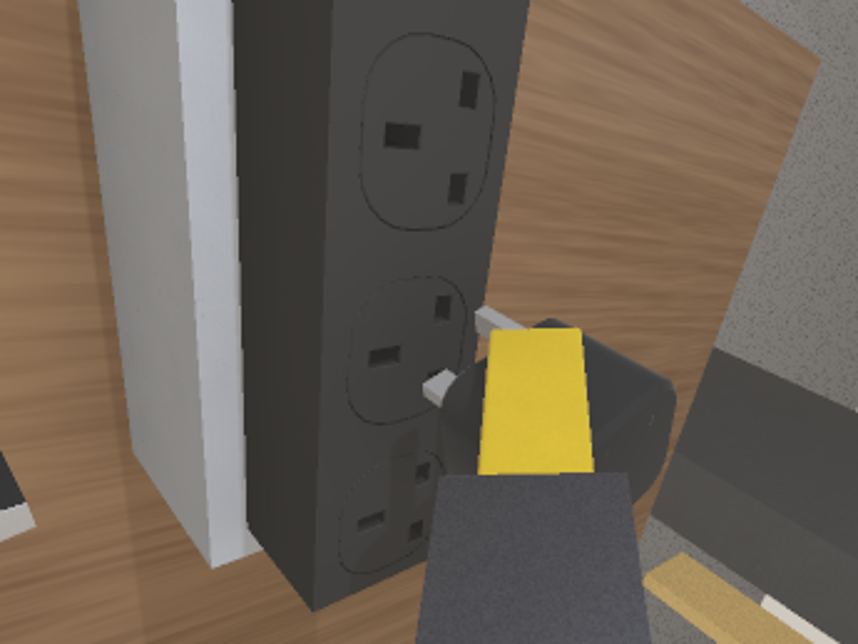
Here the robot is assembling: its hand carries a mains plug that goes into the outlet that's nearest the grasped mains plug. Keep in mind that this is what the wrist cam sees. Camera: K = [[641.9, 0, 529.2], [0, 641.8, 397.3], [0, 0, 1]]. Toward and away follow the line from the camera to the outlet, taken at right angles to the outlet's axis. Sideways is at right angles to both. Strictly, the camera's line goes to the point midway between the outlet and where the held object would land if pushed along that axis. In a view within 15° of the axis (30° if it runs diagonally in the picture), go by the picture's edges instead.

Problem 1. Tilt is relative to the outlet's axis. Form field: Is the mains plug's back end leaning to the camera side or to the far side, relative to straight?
The back end leans 4° to the far side.
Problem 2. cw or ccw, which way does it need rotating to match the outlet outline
cw
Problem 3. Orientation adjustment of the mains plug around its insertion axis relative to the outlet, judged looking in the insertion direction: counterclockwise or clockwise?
clockwise
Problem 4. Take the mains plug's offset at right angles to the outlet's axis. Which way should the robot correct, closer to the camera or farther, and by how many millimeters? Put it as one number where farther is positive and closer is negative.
-7 mm
